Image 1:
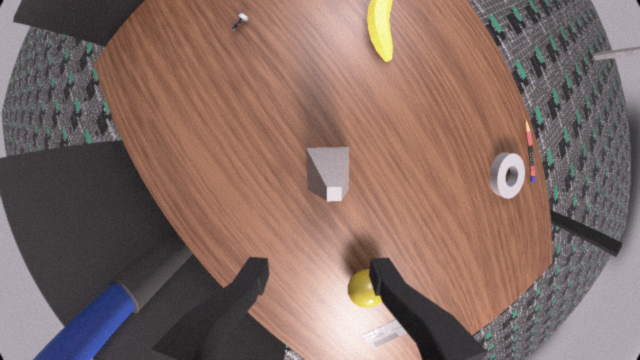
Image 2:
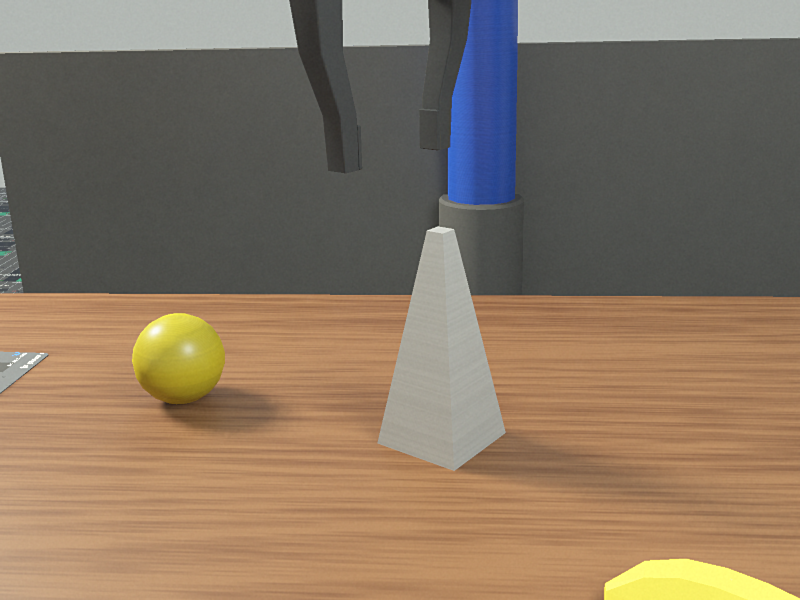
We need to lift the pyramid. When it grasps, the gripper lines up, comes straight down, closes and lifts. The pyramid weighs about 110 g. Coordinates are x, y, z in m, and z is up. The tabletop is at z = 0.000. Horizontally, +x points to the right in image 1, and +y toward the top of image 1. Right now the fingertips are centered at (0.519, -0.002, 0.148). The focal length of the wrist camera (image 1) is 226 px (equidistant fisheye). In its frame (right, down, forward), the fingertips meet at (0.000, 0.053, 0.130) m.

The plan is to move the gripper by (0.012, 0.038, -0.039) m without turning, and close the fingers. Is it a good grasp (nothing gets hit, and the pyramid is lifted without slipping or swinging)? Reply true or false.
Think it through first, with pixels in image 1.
Open fingertips: (292, 191) and (378, 191)
Their height above the table: 0.110 m
Way in: clear.
The fingers overlap it by 0.008 m from their tips.
Width at the pads: 0.012 m
Once gripped, the pads press on it about 10° from head-on.
Weight: about 110 g
Center of mass: (329, 173), 0.000 m horizontally from the middle of where it's gripped
The pads can hold that.
Answer: true
